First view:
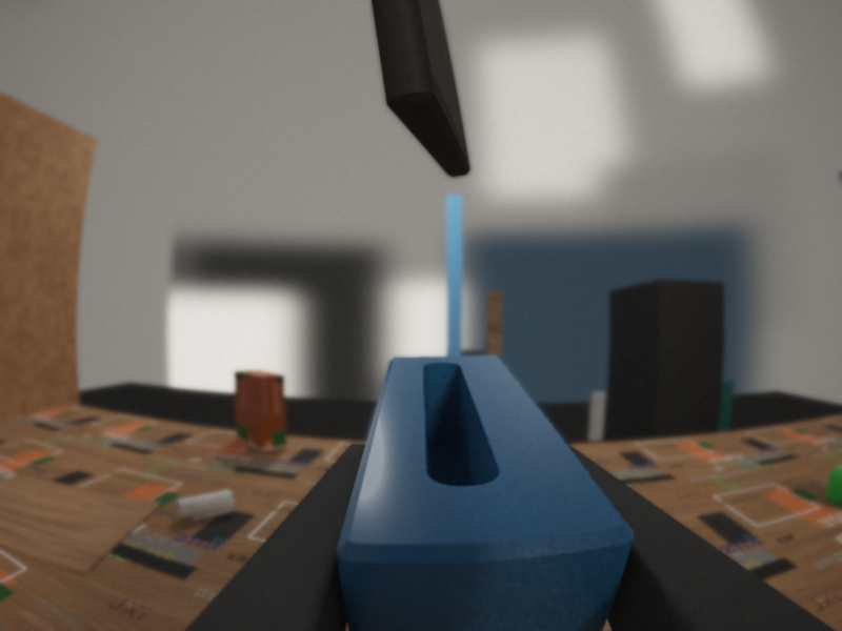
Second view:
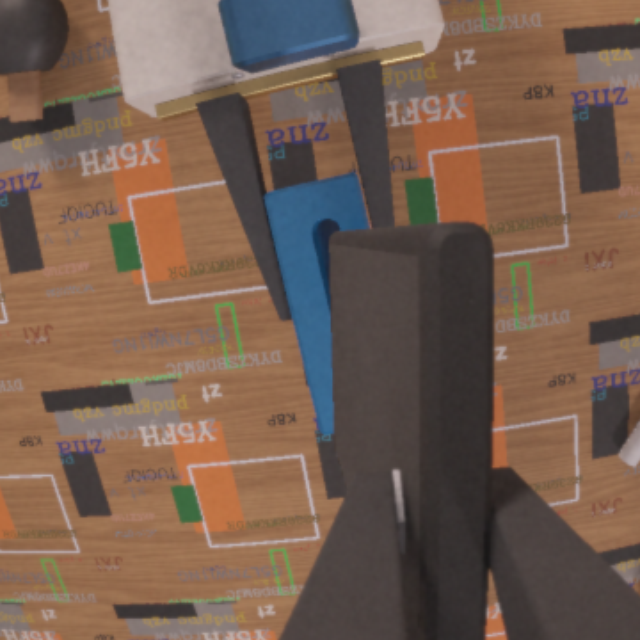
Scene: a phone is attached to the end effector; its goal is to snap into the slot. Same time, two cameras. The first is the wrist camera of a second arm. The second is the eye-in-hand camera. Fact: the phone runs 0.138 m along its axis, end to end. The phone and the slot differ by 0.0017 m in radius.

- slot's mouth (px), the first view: [449, 401]
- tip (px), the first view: [443, 152]
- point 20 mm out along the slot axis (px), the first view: [449, 309]
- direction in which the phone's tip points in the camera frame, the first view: [0.14, 0.98, 0.15]
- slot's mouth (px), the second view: [344, 311]
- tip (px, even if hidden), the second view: [343, 344]
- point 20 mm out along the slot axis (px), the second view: [342, 319]
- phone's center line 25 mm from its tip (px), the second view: [352, 358]
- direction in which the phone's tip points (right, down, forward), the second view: [-0.12, -0.03, 0.99]
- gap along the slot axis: 53.4 mm
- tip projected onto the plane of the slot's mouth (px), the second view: [347, 318]
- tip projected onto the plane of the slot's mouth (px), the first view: [445, 398]
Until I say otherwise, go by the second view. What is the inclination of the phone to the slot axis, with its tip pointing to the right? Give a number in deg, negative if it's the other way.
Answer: -7
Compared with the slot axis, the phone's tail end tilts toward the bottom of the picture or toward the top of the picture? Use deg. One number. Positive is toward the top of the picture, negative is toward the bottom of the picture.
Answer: 2
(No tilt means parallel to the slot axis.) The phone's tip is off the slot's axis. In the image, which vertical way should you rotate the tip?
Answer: Up
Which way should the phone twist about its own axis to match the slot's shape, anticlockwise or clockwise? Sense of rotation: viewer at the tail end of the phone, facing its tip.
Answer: anticlockwise
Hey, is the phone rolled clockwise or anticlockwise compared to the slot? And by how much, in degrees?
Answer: 12° clockwise
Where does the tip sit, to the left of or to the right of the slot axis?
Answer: right
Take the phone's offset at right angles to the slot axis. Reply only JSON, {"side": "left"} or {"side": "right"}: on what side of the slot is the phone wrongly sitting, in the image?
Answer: {"side": "right"}
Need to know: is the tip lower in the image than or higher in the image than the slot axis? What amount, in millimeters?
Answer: 2.4 mm lower
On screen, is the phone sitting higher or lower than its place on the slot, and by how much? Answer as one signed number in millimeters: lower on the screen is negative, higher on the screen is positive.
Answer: -2.4 mm
